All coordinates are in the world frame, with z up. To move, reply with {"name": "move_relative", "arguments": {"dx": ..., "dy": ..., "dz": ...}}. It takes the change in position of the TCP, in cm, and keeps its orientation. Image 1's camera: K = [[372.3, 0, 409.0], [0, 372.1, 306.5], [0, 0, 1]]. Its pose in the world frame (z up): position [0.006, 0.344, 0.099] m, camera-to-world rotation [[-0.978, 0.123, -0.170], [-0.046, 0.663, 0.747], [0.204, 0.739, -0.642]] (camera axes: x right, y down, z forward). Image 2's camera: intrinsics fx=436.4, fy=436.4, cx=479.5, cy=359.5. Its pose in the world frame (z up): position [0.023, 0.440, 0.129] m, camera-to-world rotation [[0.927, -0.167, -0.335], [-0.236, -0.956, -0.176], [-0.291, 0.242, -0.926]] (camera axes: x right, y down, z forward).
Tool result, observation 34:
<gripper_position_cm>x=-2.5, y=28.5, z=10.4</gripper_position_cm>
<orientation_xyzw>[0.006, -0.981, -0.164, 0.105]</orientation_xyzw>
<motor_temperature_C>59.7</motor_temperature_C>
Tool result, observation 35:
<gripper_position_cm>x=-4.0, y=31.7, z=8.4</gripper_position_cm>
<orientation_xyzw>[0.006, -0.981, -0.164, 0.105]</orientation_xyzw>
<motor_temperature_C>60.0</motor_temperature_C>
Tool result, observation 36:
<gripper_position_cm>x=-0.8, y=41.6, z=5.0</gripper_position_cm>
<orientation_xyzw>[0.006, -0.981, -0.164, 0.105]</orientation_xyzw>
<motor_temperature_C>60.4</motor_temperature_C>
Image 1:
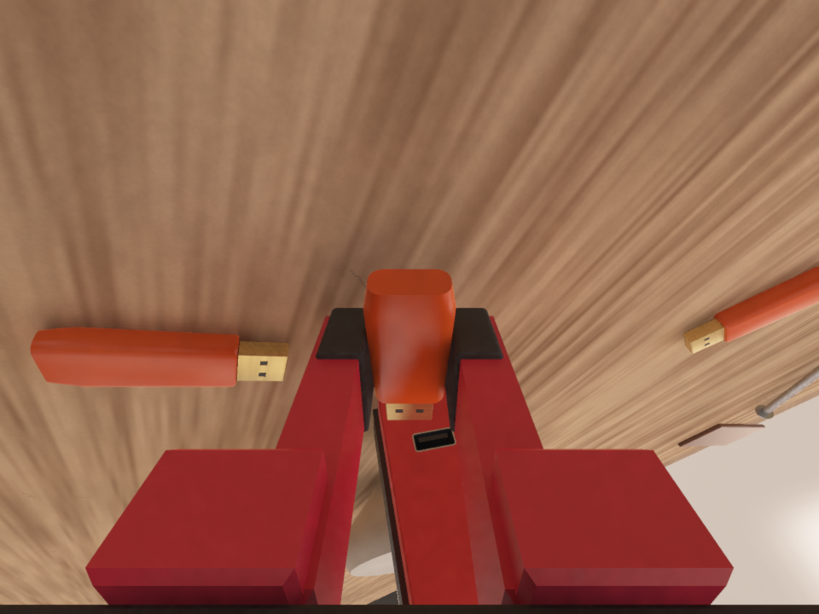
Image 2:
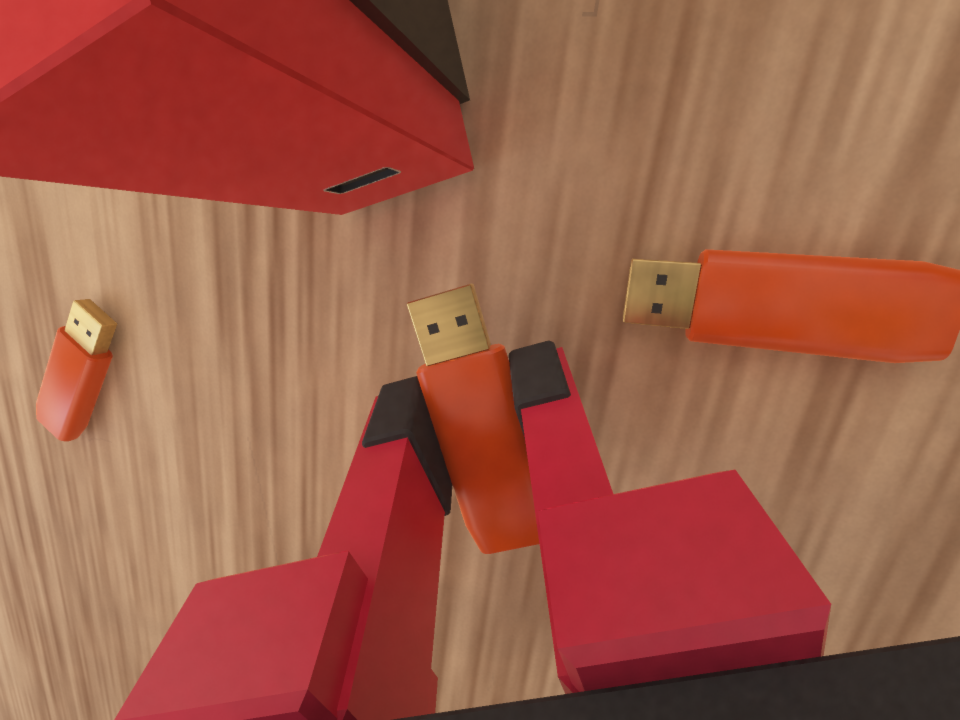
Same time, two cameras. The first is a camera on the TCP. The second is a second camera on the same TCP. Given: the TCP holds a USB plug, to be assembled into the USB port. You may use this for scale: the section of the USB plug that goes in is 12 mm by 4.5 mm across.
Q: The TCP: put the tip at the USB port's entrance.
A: {"name": "move_relative", "arguments": {"dx": -0.9, "dy": 2.2, "dz": 0.0}}
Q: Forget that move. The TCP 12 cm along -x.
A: {"name": "move_relative", "arguments": {"dx": -12.0, "dy": 0.0, "dz": 0.0}}
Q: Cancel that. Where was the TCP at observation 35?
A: x=-4.0, y=31.7, z=8.4
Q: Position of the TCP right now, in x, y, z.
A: x=-0.8, y=41.6, z=5.0
